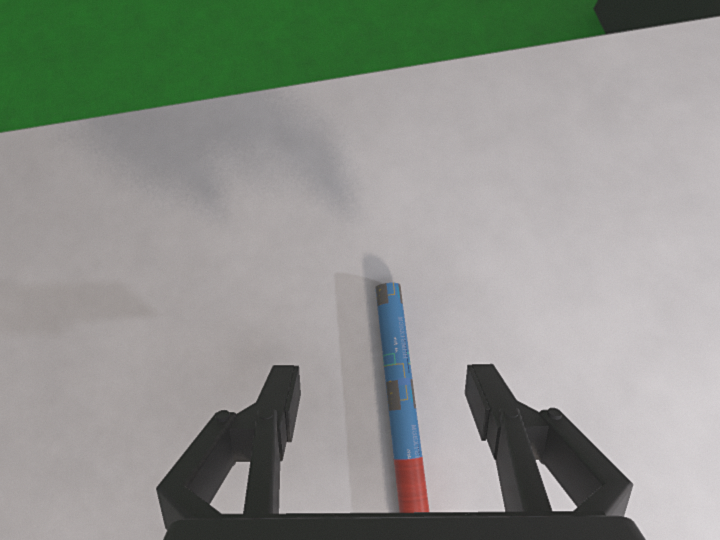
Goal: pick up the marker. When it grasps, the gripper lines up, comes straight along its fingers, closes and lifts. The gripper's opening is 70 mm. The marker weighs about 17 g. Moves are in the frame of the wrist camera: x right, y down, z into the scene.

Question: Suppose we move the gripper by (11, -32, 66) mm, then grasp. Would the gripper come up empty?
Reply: Yes

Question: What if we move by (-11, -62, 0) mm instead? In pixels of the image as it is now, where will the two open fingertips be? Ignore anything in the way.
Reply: (274, 234) and (440, 233)

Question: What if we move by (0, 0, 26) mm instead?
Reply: (307, 365) and (452, 364)

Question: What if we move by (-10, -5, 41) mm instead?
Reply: (291, 350) and (426, 349)

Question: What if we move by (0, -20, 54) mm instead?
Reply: (313, 318) and (441, 317)
